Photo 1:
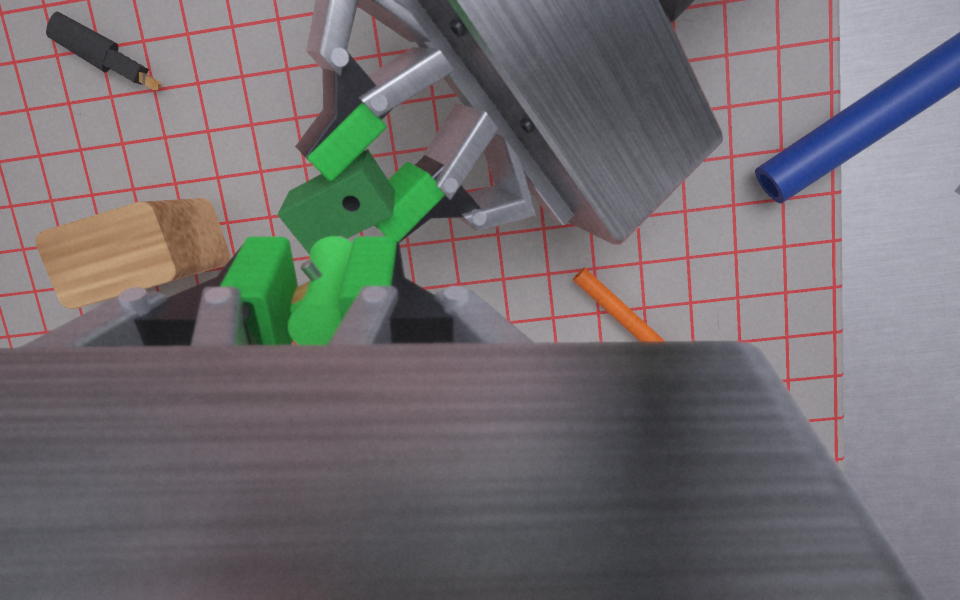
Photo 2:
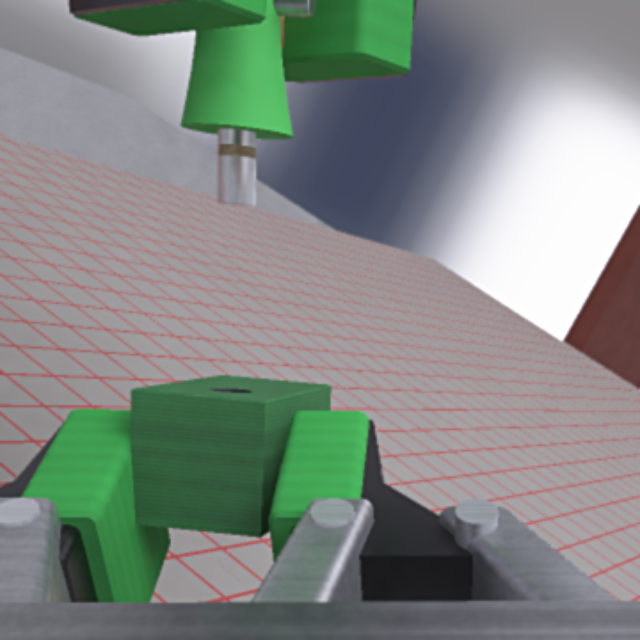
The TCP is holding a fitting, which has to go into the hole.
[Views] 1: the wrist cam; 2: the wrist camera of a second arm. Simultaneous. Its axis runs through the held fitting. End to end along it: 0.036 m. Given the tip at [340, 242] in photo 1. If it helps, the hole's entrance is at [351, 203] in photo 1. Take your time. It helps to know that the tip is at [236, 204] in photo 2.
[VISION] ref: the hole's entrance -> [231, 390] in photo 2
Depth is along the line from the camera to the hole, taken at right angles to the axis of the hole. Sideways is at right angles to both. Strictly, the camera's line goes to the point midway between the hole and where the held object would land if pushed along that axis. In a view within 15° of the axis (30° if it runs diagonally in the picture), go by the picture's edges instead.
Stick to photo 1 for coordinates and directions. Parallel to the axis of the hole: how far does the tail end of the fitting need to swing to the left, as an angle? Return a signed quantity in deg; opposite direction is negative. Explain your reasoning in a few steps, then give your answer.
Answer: Tip at [340, 242]
30 mm back along its center line: [323, 312]
If it were straight, that would be at [319, 314]
The difference has a component of 3.5 px to the right
At about 4.84 px/mm, that's 3.5 / 4.84 = 0.7 mm
Its tail end leans asin(0.7 / 30) = 1° that way, so its tip points to the left
Answer: +1
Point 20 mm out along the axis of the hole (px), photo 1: [341, 238]
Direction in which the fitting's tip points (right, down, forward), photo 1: [-0.08, -0.57, 0.82]
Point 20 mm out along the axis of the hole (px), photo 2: [236, 220]
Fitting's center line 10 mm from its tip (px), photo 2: [237, 114]
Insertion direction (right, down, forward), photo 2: [-0.08, 0.97, 0.21]
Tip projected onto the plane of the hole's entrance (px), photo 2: [231, 390]
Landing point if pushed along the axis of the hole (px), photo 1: [351, 204]
